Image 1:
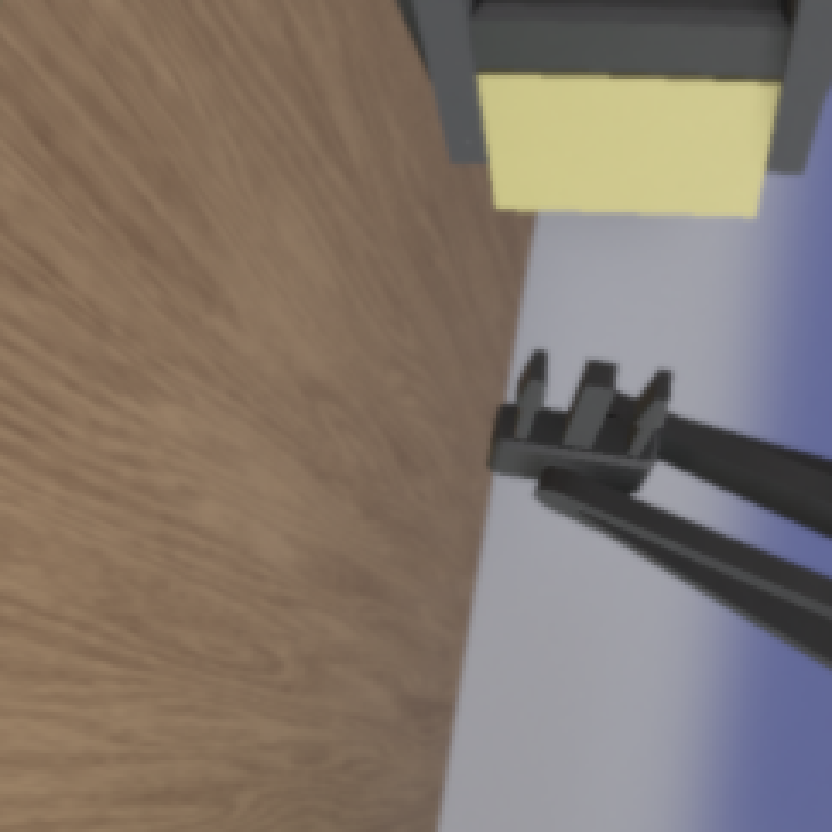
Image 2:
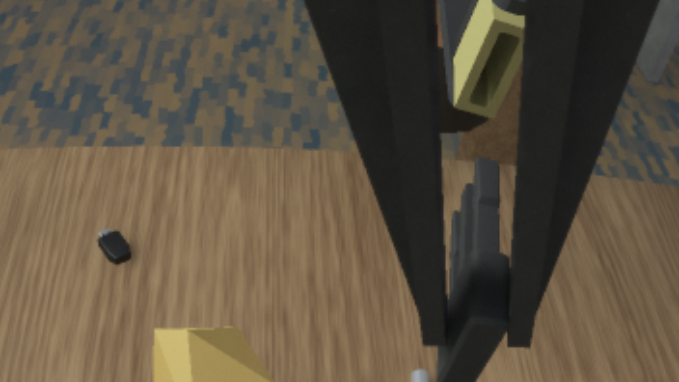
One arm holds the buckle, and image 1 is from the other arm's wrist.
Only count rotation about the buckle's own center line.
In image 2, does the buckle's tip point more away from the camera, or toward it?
Away

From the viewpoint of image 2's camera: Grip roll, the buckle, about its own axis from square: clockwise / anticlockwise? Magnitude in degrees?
Clockwise, 16°
